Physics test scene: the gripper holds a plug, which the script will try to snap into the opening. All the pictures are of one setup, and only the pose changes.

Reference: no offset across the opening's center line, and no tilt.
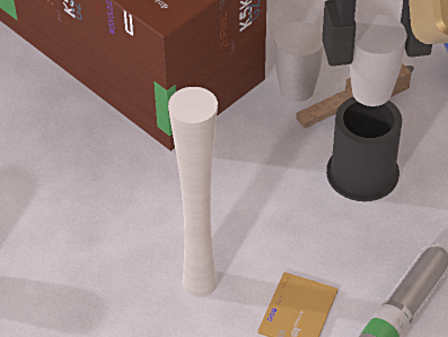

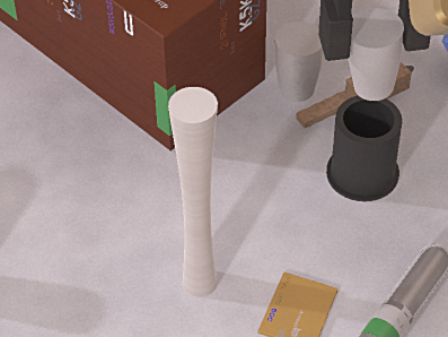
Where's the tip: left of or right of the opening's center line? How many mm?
1 mm right
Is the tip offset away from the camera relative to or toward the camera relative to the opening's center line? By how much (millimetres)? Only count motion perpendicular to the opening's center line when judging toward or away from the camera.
2 mm toward
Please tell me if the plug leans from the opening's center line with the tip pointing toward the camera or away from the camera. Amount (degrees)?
1° away

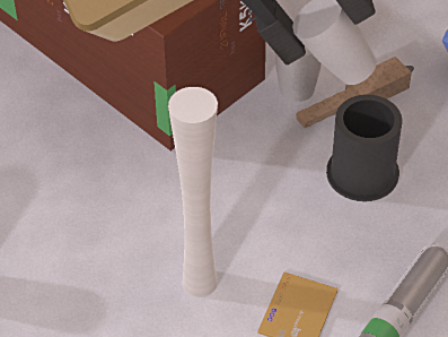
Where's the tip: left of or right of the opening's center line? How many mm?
6 mm left
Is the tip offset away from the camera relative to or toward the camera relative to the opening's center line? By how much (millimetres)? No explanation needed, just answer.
2 mm toward

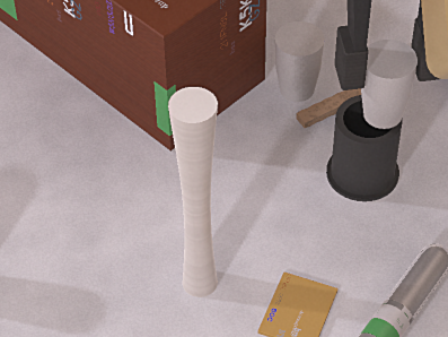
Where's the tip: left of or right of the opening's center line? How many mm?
6 mm right
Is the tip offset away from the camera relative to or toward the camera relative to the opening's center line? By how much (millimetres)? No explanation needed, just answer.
2 mm away
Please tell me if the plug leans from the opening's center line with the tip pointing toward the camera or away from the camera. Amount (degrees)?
0°

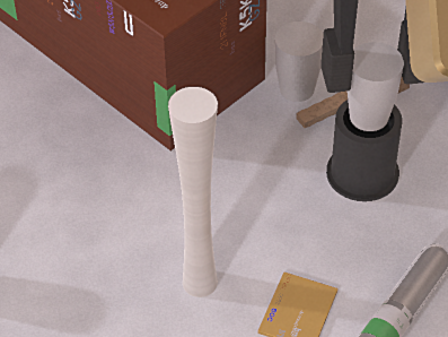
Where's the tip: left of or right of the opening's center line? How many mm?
0 mm
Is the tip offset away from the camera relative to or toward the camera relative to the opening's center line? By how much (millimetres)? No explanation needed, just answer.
0 mm
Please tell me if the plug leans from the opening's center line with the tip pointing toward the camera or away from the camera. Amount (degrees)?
0°

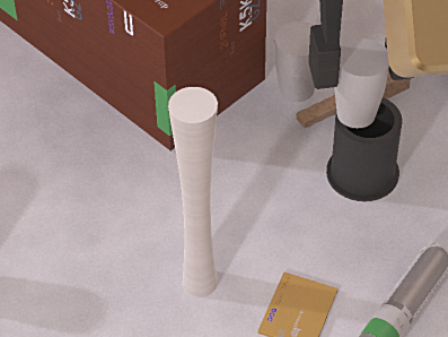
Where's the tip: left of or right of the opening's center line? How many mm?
6 mm left
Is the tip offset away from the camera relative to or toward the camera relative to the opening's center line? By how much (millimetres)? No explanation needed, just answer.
2 mm away
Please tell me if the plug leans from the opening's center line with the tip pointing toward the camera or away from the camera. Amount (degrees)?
2° toward

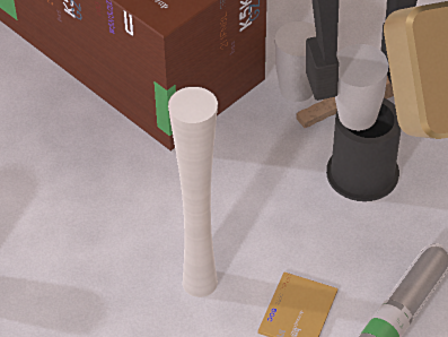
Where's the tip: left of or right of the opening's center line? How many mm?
5 mm left
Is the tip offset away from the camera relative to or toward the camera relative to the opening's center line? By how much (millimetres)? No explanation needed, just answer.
1 mm away
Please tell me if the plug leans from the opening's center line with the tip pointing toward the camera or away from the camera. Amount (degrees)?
5° away

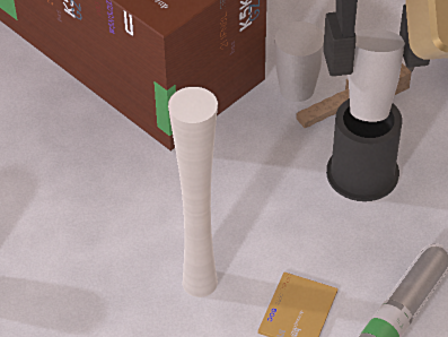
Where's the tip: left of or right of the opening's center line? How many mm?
0 mm
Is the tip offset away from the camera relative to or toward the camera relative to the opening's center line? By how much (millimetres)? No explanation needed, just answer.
0 mm
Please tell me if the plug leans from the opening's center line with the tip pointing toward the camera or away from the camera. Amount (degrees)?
20° toward
